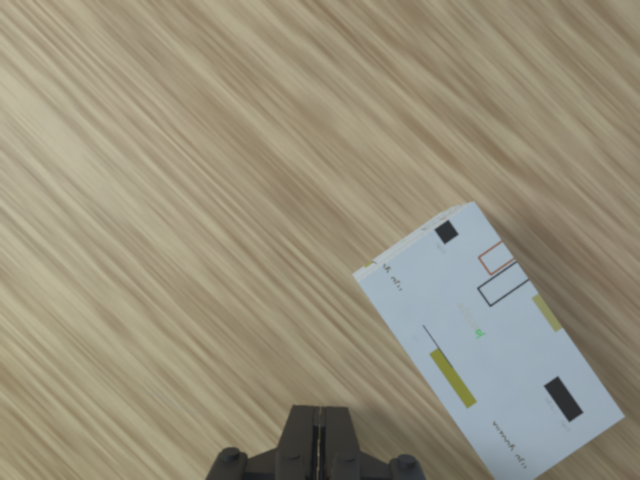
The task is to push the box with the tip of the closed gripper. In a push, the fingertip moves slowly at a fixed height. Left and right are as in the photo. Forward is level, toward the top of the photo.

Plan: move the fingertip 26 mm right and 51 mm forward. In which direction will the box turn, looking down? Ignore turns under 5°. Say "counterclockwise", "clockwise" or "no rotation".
clockwise
